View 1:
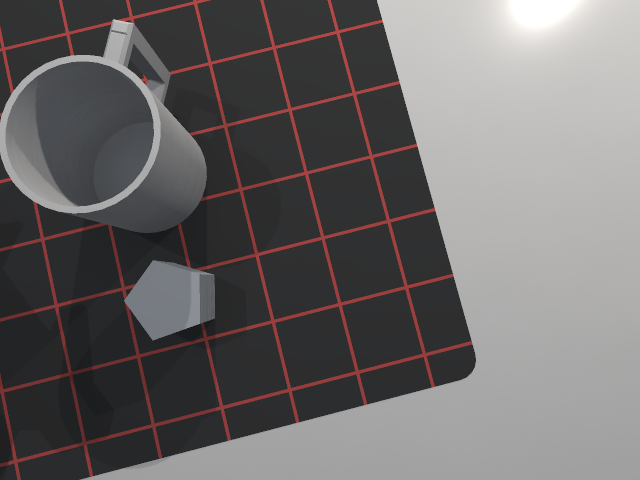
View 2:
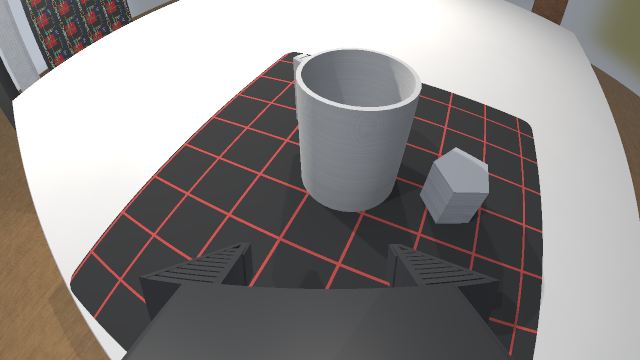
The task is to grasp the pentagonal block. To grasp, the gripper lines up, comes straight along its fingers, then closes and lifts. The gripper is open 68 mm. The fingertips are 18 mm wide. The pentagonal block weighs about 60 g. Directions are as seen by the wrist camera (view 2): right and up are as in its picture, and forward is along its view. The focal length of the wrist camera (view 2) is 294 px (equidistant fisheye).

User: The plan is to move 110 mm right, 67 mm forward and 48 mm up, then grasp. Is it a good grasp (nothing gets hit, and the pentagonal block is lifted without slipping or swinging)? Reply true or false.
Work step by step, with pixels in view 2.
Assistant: Open fingertips: (422, 168) and (497, 170)
Their height above the table: 41 mm
Way in: clear.
The fingers overlap it by 13 mm from their tips.
Width at the pads: 45 mm
Once gripped, the pads press on it about 25° from head-on.
Weight: about 60 g
Center of mass: (455, 187)
The pads can hold that.
Answer: true

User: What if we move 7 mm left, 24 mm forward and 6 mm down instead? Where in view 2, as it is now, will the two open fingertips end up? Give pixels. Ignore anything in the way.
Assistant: (249, 258) and (365, 259)

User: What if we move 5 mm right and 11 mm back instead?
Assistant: (258, 265) and (403, 265)
